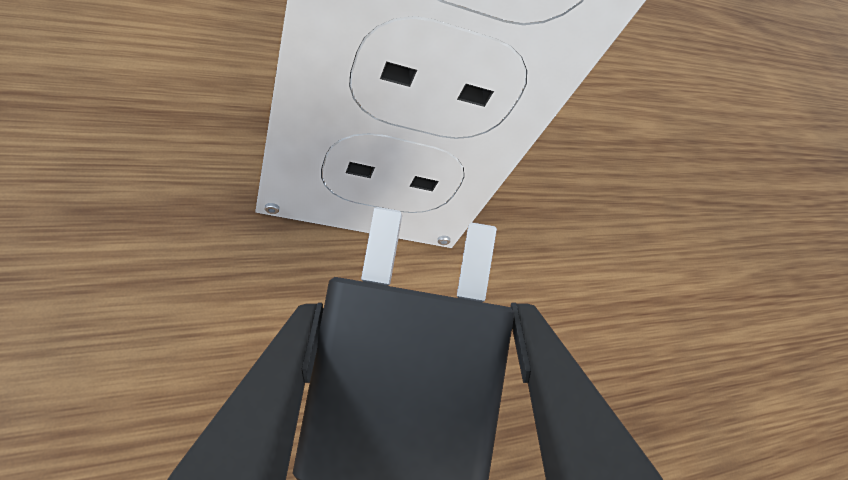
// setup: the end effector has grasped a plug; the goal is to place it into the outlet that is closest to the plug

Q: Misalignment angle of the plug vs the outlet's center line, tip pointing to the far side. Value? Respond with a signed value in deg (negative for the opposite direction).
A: -25

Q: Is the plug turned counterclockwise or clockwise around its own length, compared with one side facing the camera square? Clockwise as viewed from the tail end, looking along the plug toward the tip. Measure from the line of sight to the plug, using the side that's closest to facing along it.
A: Counterclockwise

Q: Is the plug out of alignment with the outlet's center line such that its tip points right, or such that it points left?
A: Right

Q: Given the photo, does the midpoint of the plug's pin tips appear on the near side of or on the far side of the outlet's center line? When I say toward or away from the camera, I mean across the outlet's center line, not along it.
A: Far side

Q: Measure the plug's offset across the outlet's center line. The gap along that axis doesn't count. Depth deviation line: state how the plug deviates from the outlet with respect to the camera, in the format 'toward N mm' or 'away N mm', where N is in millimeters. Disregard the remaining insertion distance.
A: away 2.4 mm

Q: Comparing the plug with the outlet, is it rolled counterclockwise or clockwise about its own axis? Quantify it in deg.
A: Counterclockwise, 19°
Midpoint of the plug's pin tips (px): (435, 217)
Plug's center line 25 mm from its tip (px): (417, 324)
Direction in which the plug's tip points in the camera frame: [0.17, -0.98, 0.10]

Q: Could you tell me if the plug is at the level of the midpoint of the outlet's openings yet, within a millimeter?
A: No
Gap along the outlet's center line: 41.0 mm
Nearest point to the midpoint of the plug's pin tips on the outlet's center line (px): (440, 211)
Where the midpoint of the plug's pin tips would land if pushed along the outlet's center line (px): (433, 92)
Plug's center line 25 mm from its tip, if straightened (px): (437, 317)
